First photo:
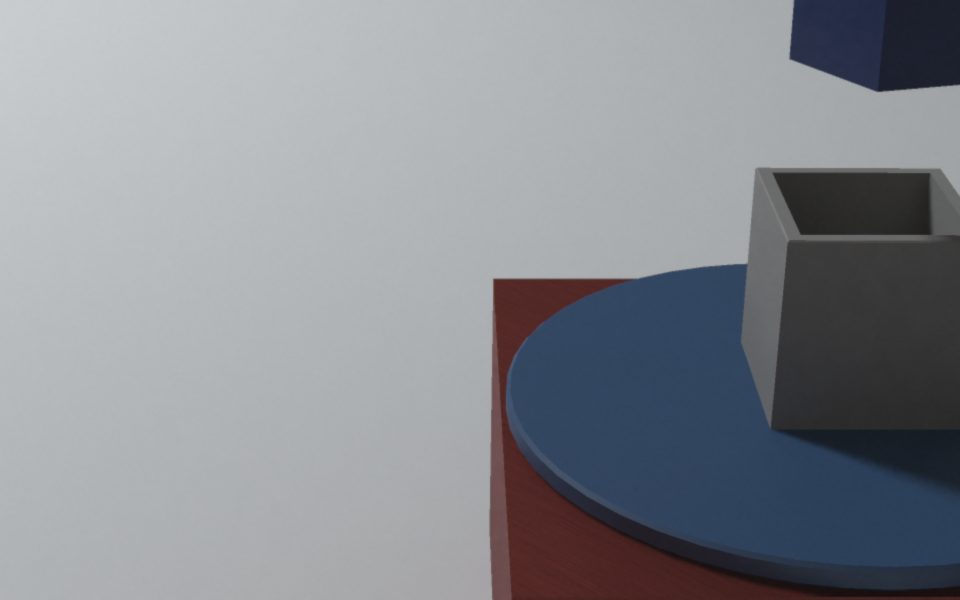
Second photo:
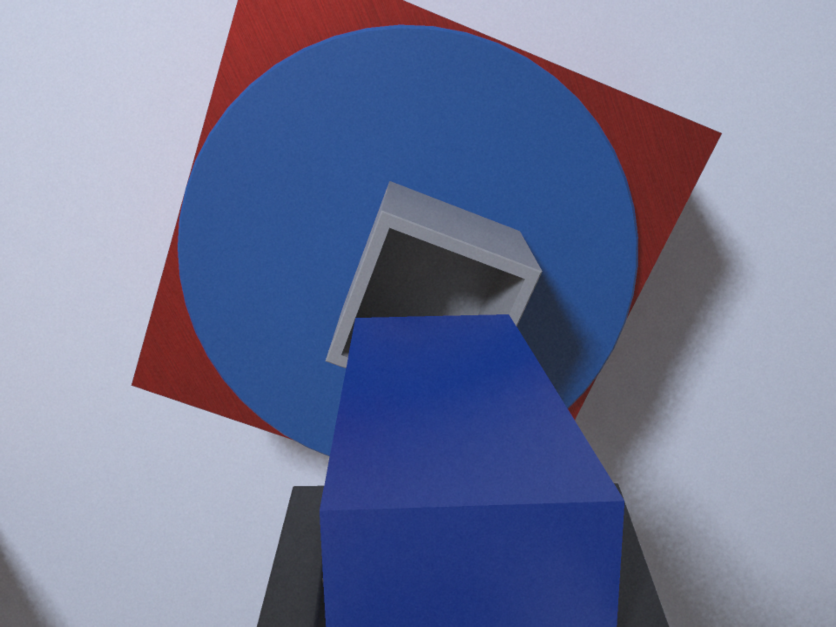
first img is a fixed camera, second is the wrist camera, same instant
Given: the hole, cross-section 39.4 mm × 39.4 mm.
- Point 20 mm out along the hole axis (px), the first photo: (877, 122)
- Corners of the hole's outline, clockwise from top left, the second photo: (389, 227), (525, 278), (469, 400), (341, 355)
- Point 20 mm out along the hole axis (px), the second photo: (432, 344)
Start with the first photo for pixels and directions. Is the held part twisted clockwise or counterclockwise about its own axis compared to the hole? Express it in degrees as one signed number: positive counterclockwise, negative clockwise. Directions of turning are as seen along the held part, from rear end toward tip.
22
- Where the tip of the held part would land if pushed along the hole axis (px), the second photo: (431, 335)
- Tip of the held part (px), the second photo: (433, 388)
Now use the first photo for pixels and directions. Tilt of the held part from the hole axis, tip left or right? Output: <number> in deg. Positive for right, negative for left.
1
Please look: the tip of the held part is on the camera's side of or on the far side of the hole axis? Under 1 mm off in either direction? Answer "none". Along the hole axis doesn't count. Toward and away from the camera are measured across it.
Camera's side
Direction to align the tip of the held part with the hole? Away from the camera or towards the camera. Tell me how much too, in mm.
4.2 mm away
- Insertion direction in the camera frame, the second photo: [0.01, -0.33, 0.94]
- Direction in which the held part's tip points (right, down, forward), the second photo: [-0.04, -0.25, 0.97]
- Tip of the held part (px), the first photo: (897, 69)
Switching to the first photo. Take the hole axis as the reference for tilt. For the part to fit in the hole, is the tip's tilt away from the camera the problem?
No
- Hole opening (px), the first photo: (868, 202)
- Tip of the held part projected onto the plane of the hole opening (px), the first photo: (881, 210)
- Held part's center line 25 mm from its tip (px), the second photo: (440, 432)
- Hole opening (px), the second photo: (431, 317)
